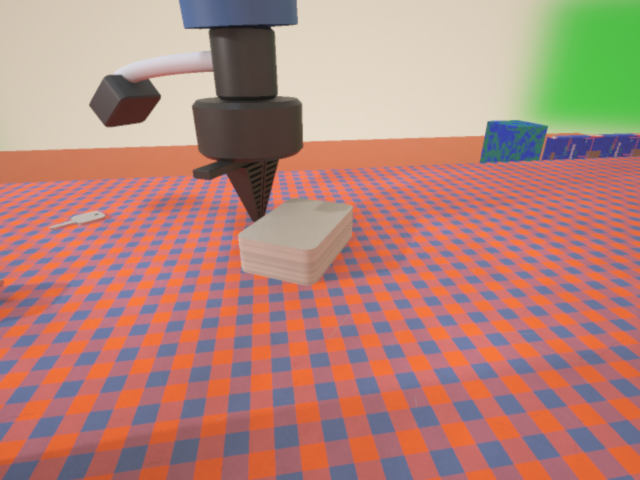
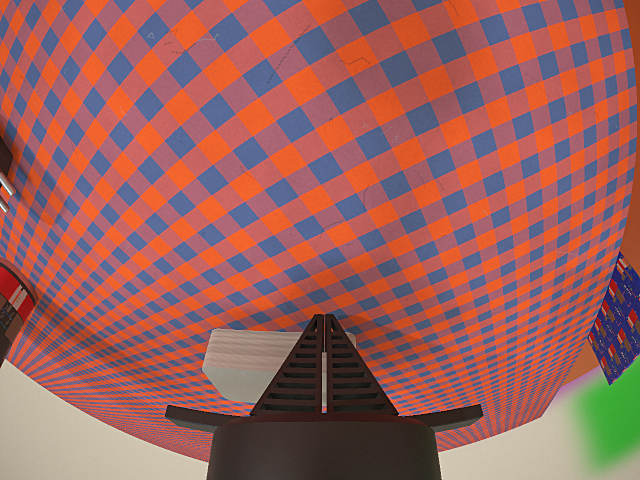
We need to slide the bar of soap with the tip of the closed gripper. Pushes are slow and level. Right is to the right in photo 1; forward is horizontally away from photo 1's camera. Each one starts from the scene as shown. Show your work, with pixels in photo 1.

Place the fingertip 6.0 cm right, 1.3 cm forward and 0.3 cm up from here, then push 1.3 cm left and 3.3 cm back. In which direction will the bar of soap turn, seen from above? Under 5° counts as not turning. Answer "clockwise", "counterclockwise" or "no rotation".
Center of mass: [301, 235]
Path: [328, 210] to [313, 225]
The line of the push goes through the center of mass.
That leaves almost no lever to turn it.
Answer: no rotation

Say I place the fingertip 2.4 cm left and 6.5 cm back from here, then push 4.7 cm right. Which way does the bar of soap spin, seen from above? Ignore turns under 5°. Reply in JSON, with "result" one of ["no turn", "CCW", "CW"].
Center of mass: [301, 235]
Path: [208, 256] to [276, 256]
Looking along the push, its line passes 2.3 cm right of the center of mass.
Pushing on the right turns it counterclockwise.
Answer: {"result": "CCW"}
